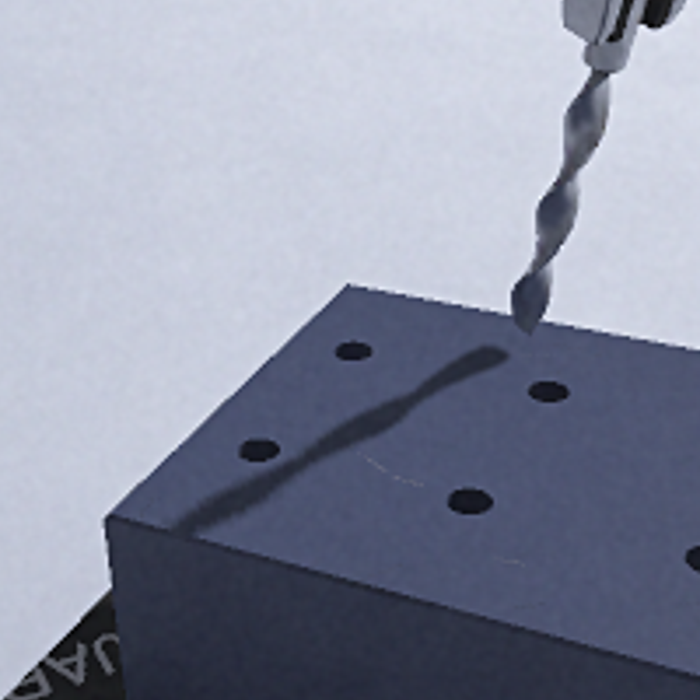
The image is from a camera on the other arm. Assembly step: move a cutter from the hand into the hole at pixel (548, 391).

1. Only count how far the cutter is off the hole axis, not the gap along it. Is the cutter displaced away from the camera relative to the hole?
Yes
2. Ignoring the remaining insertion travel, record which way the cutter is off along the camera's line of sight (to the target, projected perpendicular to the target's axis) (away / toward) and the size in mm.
Away, 12.0 mm
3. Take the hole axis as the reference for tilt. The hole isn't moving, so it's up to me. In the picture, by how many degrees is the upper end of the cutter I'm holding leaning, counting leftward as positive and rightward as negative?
-11.2°
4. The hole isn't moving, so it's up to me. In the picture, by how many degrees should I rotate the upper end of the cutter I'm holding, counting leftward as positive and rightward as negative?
11.2°
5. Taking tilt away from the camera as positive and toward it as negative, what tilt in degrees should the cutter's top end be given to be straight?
+8.7°
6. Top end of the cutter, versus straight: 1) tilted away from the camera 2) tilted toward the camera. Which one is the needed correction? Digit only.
1
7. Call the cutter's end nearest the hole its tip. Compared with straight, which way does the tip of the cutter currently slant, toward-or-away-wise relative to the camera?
Away from the camera
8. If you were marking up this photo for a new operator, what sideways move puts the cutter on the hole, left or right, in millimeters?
Right, 3.6 mm
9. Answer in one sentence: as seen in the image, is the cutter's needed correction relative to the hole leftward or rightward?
Its needed correction is rightward.
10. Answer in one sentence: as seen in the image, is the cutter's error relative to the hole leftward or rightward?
Its error is leftward.
